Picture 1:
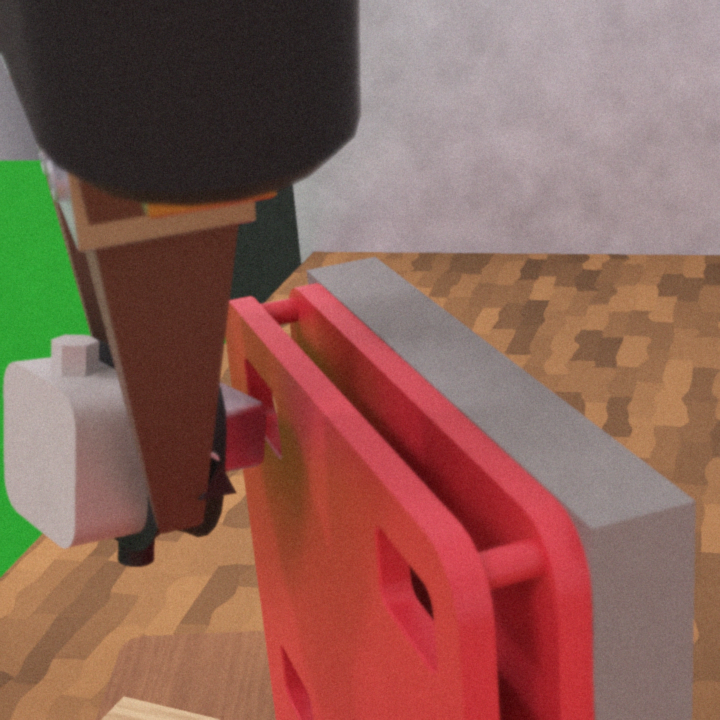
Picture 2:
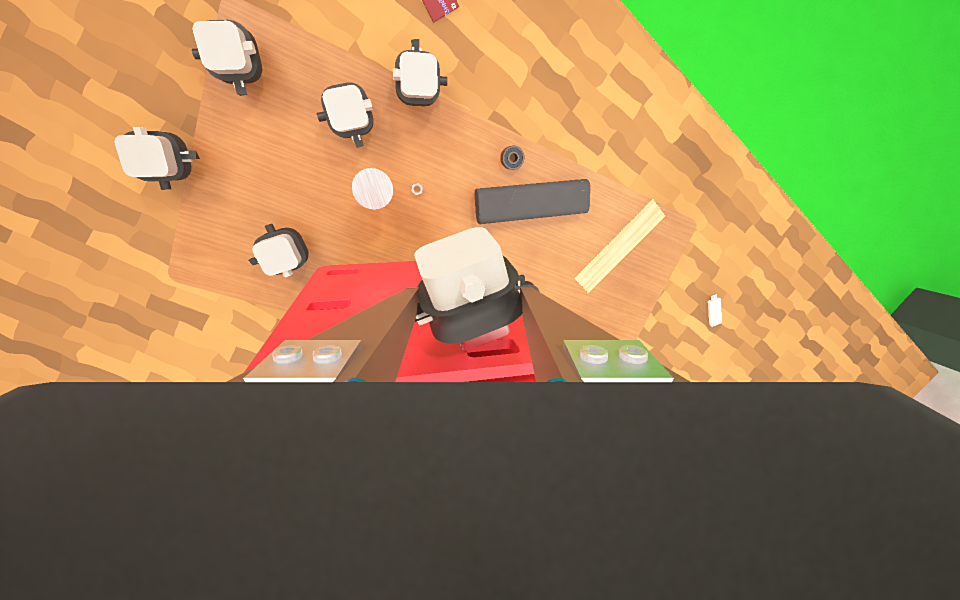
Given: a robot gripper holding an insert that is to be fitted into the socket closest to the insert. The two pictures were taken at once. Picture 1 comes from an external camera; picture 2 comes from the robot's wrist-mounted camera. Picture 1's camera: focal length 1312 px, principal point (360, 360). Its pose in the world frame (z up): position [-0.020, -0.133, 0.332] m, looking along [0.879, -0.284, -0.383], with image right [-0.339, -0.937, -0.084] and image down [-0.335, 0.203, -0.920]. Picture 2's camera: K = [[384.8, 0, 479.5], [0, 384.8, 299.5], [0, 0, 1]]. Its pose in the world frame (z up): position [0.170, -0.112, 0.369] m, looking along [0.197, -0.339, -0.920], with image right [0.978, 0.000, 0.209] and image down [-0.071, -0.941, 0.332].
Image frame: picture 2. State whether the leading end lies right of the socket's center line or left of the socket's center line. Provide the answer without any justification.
Left
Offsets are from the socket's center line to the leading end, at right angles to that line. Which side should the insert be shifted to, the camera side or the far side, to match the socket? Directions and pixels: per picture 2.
The far side, 1 mm.
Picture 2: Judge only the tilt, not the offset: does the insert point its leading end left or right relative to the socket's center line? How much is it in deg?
Right, 14°
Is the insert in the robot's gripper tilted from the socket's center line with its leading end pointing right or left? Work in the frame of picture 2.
Right
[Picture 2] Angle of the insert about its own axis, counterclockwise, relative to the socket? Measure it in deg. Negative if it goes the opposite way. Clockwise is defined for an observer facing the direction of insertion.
2
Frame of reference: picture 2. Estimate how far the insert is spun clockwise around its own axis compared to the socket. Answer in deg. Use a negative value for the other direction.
-2
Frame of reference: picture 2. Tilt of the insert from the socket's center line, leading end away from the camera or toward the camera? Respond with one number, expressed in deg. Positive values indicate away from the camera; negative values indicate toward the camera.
15
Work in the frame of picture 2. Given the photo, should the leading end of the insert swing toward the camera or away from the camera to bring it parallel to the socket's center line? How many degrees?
Toward, 15°
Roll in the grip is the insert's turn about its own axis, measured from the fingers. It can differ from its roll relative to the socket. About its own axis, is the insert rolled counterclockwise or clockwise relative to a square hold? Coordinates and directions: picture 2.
Counterclockwise
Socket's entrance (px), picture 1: (262, 406)
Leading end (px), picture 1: (236, 420)
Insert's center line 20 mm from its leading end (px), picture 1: (141, 436)
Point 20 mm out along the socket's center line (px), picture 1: (159, 429)
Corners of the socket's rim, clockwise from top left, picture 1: (243, 355), (274, 394), (282, 461), (251, 417)
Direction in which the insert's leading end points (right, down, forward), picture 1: [0.79, -0.11, 0.60]
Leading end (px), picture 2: (483, 334)
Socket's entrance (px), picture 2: (491, 347)
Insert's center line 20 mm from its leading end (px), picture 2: (470, 295)
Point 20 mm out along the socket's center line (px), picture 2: (492, 302)
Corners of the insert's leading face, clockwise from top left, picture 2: (458, 335), (500, 318), (510, 334), (464, 352)
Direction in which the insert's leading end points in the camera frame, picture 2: [0.25, 0.79, 0.55]
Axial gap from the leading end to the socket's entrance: 6 mm
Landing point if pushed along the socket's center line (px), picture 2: (483, 348)
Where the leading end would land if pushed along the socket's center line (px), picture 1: (267, 413)
